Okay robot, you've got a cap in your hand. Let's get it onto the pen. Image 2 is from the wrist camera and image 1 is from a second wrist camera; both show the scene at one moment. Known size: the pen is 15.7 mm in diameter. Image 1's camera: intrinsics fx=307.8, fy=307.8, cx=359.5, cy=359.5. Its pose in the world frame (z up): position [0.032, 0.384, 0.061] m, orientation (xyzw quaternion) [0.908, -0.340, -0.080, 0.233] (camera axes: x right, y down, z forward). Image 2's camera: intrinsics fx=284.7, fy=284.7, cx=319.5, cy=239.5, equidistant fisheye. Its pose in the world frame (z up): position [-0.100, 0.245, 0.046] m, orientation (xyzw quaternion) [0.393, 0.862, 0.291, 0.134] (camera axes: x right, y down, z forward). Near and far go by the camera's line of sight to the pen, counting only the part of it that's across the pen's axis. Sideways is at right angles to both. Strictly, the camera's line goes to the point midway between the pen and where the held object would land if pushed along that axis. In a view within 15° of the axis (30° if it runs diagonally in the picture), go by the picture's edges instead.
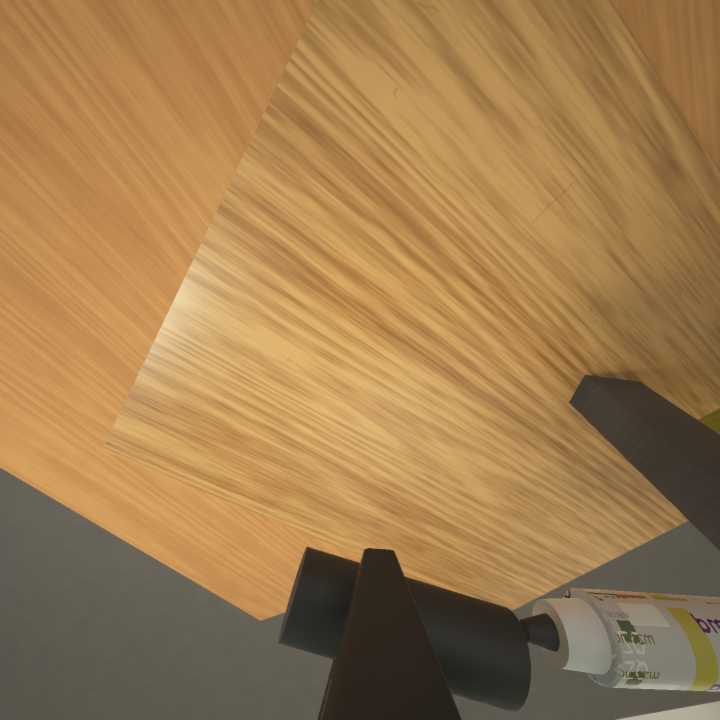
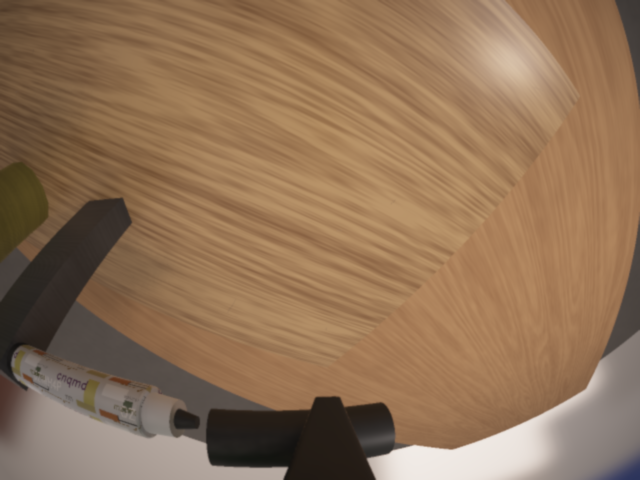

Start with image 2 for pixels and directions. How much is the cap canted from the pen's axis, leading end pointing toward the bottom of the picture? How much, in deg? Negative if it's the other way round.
5
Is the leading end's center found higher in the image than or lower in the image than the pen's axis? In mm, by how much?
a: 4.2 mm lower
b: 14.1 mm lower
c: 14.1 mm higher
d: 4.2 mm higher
a
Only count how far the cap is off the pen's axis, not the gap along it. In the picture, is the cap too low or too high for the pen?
It's too low in the picture.
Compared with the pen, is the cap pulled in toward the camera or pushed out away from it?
Pulled in
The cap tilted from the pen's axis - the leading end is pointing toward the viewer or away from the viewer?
toward
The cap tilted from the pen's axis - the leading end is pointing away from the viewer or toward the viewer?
toward
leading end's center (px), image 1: [506, 654]
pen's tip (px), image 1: [524, 630]
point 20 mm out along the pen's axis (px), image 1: [452, 626]
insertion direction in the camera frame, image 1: [0.99, 0.12, 0.08]
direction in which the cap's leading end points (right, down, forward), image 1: [0.95, 0.31, 0.04]
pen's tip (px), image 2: [197, 422]
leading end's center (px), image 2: [211, 437]
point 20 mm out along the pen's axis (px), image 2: [254, 430]
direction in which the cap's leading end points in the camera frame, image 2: [-0.98, -0.05, -0.20]
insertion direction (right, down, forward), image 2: [-1.00, 0.00, 0.00]
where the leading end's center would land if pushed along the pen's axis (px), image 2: [193, 433]
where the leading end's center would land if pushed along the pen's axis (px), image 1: [530, 655]
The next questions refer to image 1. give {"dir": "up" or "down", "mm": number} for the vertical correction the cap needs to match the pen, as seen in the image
{"dir": "up", "mm": 4.9}
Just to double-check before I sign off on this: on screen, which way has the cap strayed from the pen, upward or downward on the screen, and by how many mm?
Downward, 4.9 mm
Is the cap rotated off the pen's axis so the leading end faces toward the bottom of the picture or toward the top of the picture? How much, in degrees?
down, 10°
